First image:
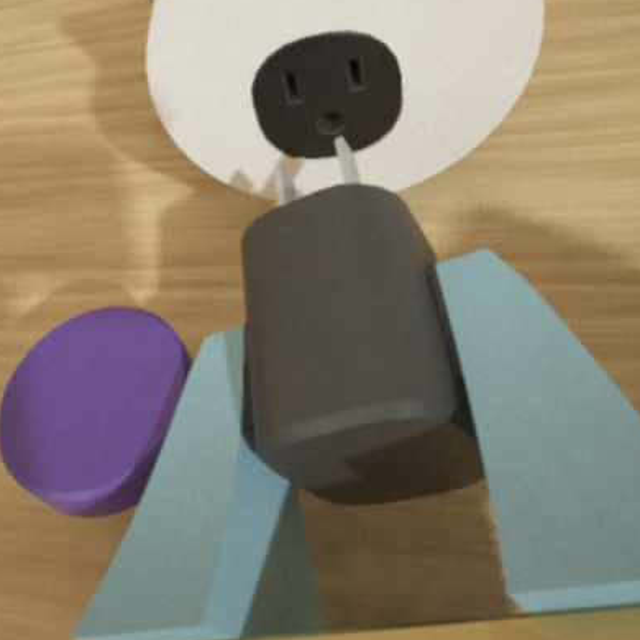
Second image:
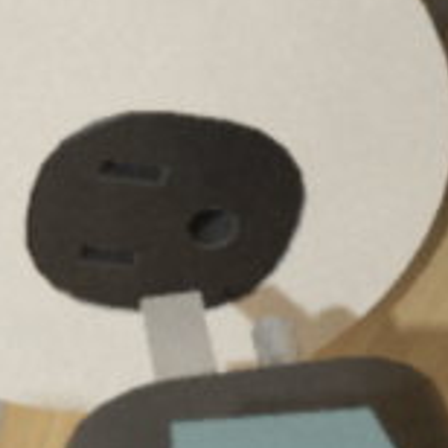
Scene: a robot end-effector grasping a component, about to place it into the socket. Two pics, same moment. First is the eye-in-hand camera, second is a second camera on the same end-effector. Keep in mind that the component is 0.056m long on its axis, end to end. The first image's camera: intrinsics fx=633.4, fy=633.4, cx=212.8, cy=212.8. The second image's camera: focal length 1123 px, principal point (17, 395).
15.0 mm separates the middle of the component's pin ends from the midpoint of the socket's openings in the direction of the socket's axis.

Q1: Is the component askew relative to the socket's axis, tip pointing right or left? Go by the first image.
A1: Left
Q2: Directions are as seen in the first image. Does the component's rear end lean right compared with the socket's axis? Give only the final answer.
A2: Yes
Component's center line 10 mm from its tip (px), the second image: (234, 399)
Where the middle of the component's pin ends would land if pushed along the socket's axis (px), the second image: (205, 247)
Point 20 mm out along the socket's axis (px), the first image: (338, 169)
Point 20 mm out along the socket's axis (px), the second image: (176, 342)
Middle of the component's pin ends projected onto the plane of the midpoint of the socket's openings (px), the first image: (317, 126)
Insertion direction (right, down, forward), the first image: [0.02, -0.74, 0.68]
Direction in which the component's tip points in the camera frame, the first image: [-0.03, -0.77, 0.64]
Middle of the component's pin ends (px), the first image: (324, 175)
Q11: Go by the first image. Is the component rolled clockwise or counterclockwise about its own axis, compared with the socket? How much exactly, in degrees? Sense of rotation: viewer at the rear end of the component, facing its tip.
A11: 16 degrees counterclockwise
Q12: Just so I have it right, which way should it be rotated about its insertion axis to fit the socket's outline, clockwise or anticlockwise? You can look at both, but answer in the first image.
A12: Clockwise
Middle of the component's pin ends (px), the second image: (217, 334)
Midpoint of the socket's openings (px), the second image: (163, 222)
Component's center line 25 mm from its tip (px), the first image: (345, 281)
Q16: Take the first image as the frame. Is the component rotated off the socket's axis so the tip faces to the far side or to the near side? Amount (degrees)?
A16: 3 degrees to the near side
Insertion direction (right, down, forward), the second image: [0.02, -0.74, 0.68]
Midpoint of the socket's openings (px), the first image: (327, 101)
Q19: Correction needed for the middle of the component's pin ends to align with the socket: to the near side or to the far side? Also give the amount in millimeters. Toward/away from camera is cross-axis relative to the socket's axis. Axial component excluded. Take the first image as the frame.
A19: 6.0 mm to the near side
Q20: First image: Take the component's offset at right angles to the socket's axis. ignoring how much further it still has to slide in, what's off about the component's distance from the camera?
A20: it's too far
